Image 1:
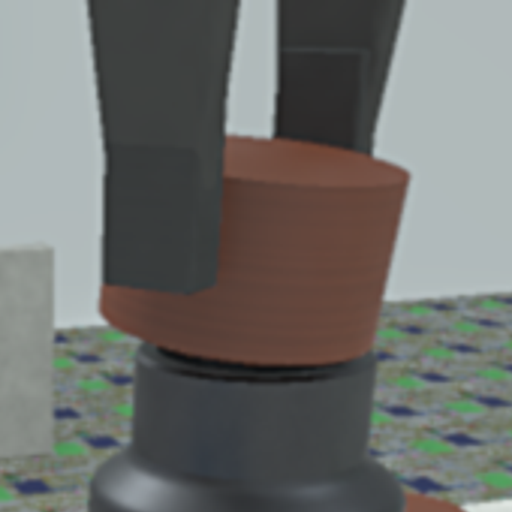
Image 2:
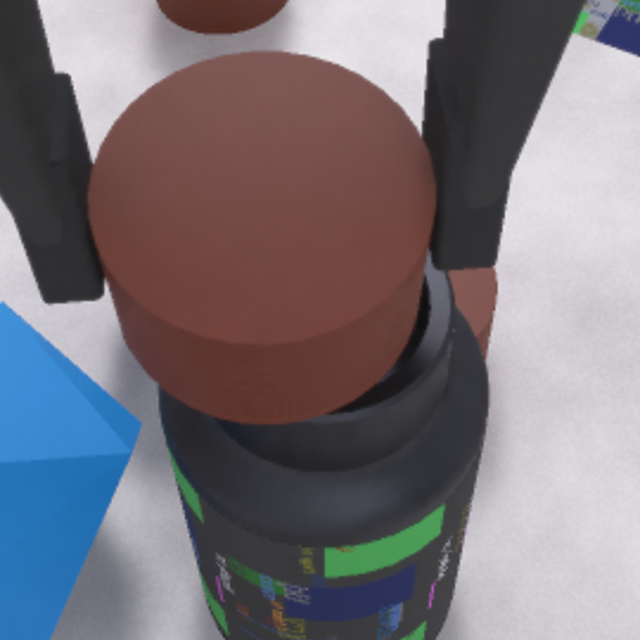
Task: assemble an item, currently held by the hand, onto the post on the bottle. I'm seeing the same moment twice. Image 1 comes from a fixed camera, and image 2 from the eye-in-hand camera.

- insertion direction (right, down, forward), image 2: [0.09, 0.64, 0.76]

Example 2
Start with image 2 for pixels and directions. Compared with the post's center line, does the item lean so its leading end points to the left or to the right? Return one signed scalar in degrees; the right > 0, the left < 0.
-1

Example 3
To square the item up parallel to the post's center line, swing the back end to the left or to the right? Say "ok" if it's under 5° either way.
ok

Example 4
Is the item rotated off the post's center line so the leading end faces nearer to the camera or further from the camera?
further
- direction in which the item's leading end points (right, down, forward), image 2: [0.07, 0.56, 0.83]
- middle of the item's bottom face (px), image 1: [234, 324]
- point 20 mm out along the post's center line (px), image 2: [316, 221]
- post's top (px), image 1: [255, 348]
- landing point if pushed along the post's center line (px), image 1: [232, 357]
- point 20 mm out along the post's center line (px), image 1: [264, 229]
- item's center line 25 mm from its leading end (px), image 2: [260, 192]
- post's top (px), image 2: [319, 298]
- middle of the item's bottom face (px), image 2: [266, 280]
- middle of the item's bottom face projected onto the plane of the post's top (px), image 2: [267, 300]
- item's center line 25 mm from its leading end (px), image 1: [260, 169]

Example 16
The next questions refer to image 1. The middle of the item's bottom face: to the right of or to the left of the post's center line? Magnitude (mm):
left, 4 mm
